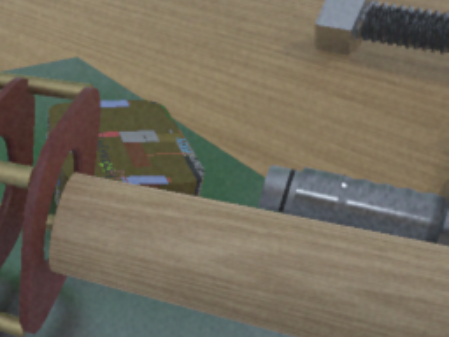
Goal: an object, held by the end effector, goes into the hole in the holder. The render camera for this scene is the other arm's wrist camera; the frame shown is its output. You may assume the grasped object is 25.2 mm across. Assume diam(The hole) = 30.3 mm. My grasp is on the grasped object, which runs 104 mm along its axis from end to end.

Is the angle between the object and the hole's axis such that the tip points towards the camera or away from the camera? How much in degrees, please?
0°
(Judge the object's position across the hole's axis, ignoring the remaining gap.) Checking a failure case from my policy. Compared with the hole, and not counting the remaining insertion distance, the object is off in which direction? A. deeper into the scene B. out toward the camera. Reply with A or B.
B
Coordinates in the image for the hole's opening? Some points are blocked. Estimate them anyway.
[64, 207]
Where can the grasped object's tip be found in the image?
[65, 222]
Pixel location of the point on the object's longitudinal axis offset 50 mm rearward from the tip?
[297, 276]
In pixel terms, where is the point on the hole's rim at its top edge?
[77, 150]
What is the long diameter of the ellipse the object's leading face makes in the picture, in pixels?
101 px
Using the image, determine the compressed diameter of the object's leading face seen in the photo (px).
21 px
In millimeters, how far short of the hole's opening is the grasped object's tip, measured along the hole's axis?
2.2 mm
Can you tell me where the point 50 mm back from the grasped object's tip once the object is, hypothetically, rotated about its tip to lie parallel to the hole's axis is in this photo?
[297, 276]
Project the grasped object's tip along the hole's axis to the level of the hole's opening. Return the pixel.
[56, 220]
